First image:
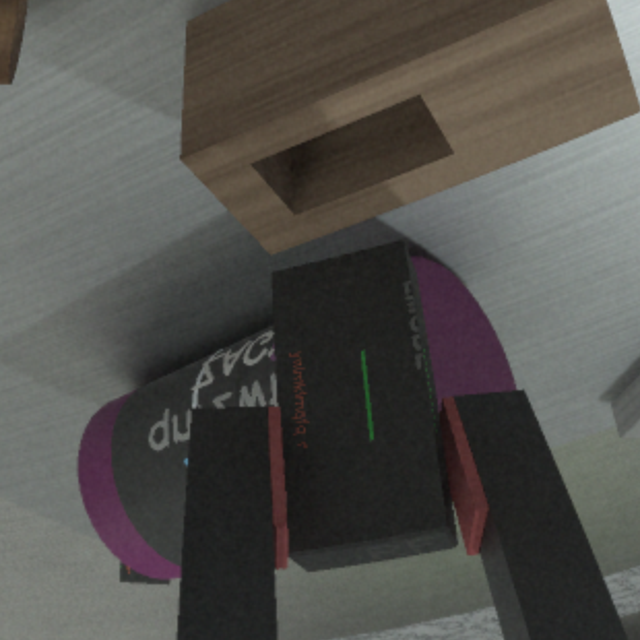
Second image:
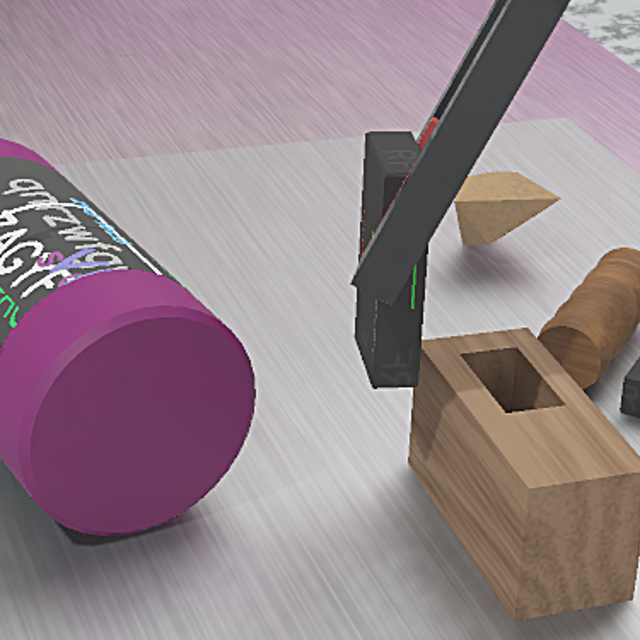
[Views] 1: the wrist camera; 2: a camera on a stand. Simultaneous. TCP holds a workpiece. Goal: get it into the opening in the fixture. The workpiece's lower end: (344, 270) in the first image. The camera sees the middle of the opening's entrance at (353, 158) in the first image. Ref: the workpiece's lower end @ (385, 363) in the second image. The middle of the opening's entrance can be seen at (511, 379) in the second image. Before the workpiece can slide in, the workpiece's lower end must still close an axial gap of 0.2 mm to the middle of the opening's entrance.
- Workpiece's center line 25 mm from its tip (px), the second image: (391, 272)
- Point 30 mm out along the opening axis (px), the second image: (522, 269)
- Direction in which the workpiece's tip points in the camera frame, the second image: [-0.06, 0.87, 0.48]
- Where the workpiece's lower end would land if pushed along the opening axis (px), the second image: (385, 363)
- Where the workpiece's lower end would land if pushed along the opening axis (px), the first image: (344, 269)
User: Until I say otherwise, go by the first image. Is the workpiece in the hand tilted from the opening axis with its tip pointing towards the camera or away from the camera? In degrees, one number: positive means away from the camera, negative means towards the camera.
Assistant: 0
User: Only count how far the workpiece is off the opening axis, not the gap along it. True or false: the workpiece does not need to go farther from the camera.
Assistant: True
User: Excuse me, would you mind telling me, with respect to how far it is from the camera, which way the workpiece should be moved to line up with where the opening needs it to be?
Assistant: Nearer the camera
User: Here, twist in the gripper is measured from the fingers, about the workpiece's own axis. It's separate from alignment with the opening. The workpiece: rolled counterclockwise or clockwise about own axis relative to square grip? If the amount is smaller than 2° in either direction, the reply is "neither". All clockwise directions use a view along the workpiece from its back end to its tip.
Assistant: Counterclockwise
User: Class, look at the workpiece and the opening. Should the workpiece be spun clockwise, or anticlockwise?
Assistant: anticlockwise
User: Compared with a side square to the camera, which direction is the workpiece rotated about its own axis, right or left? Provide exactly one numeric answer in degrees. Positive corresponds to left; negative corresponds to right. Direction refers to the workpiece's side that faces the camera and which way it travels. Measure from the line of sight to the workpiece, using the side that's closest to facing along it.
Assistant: 12
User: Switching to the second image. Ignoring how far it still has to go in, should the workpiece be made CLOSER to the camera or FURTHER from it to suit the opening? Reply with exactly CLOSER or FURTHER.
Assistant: CLOSER
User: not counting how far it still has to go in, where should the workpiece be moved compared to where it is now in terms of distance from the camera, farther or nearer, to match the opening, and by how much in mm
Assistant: nearer, 2.5 mm
